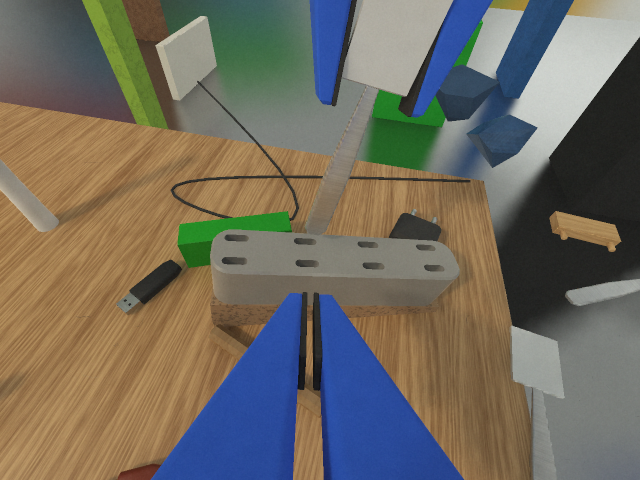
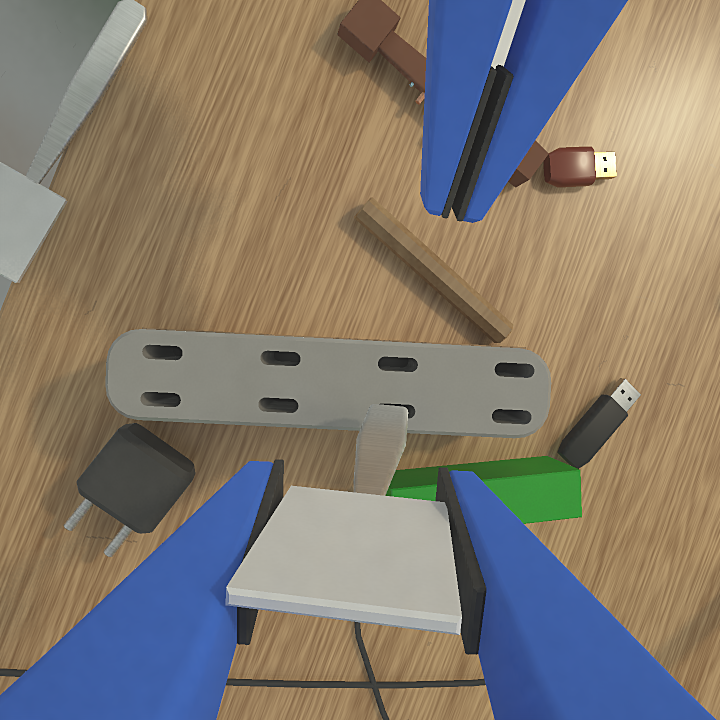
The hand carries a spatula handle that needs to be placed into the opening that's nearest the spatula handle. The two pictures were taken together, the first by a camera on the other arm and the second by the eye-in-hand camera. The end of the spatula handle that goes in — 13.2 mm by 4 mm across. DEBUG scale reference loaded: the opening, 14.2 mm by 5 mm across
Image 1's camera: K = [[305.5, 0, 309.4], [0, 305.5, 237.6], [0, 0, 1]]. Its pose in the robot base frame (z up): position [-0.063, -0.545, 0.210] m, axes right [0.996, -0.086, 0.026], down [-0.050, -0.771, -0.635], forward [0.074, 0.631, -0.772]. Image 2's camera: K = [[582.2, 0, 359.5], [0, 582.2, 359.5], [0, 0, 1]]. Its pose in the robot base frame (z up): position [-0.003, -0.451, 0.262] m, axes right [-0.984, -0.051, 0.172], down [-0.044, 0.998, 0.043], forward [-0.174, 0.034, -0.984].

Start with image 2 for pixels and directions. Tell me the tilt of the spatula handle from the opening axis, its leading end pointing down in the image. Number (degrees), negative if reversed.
-5
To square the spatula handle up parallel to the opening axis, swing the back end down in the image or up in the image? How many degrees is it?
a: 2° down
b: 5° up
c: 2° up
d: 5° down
b
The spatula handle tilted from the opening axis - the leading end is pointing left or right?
Right
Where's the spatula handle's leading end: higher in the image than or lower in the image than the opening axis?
Higher
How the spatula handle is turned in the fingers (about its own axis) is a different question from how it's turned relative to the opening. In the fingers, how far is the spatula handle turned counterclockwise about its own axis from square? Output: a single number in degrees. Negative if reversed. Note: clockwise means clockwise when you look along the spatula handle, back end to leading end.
-1
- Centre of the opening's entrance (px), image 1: (305, 241)
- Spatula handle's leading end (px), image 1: (313, 233)
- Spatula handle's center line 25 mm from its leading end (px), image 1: (326, 200)
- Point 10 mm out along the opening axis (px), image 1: (308, 231)
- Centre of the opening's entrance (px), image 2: (395, 411)
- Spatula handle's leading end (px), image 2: (388, 408)
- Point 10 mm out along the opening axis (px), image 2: (397, 414)
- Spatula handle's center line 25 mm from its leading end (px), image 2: (384, 426)
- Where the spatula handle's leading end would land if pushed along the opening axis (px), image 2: (387, 405)
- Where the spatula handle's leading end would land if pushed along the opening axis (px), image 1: (310, 244)
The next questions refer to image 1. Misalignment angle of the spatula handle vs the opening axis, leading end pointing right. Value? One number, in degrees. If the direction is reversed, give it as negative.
-4
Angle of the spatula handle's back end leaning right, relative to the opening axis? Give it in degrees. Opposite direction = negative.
4
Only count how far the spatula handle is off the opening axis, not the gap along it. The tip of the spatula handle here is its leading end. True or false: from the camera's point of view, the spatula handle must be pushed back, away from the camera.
True
